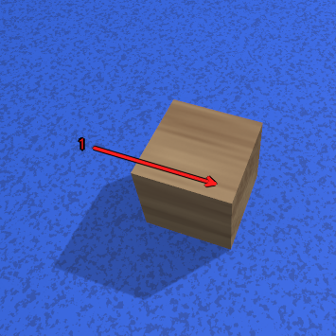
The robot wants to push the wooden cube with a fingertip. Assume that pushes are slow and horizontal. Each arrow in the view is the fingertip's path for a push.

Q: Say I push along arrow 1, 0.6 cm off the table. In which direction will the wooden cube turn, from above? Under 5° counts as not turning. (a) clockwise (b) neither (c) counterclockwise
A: a
